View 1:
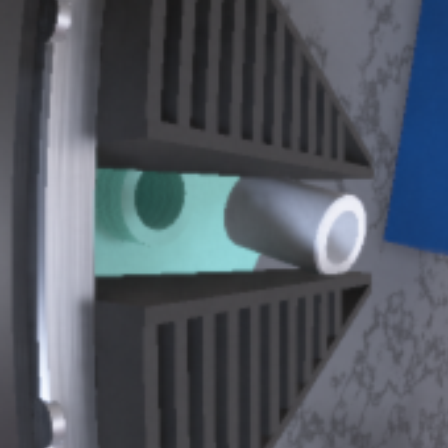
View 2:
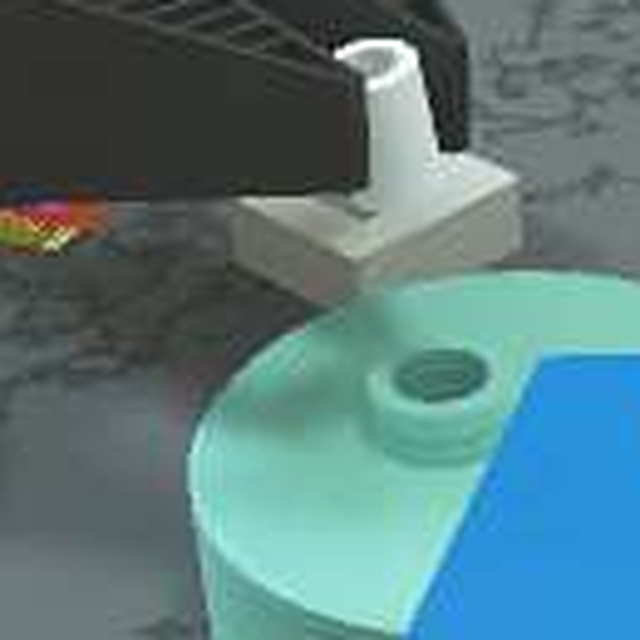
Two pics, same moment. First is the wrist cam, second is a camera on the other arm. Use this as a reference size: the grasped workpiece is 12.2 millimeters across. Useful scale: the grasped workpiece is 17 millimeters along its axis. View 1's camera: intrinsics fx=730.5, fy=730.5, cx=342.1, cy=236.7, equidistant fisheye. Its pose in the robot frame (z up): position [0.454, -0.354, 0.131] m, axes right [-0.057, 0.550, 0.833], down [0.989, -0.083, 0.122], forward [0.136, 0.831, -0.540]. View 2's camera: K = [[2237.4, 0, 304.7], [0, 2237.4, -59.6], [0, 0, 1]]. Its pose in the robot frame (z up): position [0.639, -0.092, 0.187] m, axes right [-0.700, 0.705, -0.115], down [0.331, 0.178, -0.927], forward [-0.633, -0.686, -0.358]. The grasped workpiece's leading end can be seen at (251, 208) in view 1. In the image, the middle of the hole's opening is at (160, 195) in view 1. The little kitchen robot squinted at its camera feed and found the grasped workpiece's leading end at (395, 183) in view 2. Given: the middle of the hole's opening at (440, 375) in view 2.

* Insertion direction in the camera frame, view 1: [-0.83, -0.12, 0.54]
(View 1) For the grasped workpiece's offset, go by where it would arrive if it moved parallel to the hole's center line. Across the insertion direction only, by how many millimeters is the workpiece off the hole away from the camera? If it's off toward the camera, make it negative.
-5 mm
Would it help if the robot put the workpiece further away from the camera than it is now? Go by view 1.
Yes
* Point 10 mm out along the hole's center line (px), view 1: (199, 200)
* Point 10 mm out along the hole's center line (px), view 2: (433, 306)
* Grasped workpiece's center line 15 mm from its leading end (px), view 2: (370, 80)
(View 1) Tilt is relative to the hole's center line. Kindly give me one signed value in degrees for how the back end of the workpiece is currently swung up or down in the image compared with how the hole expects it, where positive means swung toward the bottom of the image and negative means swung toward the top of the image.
+8°
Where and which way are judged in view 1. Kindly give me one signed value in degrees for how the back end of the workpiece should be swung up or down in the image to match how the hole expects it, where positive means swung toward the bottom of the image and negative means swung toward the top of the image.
-8°
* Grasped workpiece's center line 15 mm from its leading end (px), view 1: (329, 233)
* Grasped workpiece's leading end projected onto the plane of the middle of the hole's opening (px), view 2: (415, 362)
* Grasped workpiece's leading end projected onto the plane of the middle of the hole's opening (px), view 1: (141, 194)
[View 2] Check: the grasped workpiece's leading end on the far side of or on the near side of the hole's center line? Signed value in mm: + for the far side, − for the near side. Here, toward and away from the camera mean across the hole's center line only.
4
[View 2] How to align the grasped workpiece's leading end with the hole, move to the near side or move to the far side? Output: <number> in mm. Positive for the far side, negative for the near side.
-4
